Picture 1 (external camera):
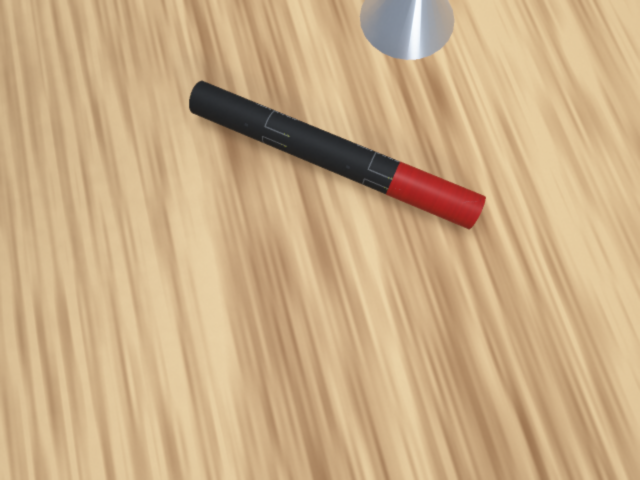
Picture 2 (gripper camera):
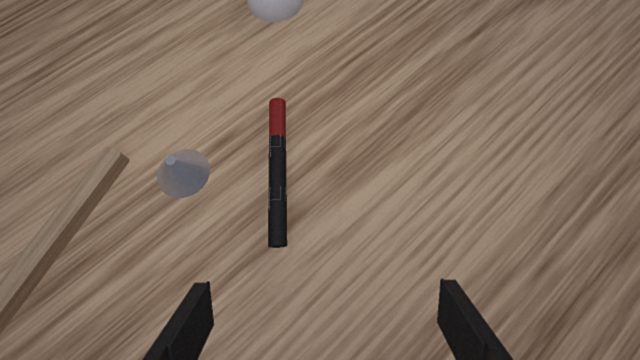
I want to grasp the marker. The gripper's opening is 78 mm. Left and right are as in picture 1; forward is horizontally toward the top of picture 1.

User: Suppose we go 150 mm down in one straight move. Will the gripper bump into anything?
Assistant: No.
